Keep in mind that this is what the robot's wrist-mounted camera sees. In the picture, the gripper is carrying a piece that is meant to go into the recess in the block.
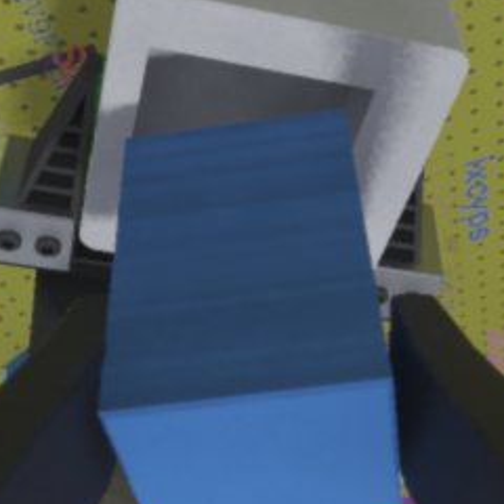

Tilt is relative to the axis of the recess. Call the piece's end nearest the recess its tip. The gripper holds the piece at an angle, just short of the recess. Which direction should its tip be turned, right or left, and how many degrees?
Right, 2 degrees

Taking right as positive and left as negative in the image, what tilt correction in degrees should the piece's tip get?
2°

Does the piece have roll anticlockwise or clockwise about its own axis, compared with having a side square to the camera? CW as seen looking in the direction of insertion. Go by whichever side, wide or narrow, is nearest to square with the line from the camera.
anticlockwise

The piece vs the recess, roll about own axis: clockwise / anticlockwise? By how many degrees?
anticlockwise, 21°

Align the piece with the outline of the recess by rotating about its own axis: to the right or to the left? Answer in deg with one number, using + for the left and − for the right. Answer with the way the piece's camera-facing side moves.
-21

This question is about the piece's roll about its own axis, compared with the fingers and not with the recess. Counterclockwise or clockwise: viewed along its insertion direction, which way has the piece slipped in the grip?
It has slipped counterclockwise in the grip.

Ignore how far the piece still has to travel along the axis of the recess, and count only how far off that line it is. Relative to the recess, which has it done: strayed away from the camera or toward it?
away

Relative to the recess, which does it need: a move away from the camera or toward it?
toward

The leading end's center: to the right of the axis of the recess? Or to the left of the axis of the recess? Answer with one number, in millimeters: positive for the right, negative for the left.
2.0

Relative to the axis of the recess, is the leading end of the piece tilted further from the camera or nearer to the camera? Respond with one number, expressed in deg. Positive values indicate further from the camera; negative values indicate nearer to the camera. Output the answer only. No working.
0

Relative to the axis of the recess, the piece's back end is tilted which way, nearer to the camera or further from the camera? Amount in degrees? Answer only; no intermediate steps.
0°
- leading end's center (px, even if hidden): [250, 199]
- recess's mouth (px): [239, 154]
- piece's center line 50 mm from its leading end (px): [263, 465]
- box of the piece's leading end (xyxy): [131, 109, 355, 276]
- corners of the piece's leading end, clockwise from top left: [131, 138], [340, 109], [355, 253], [173, 276]
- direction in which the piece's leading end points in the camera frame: [-0.04, -0.66, 0.75]
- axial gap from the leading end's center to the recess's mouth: 7.6 mm
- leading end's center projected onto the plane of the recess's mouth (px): [250, 169]
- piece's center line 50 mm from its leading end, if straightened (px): [248, 465]
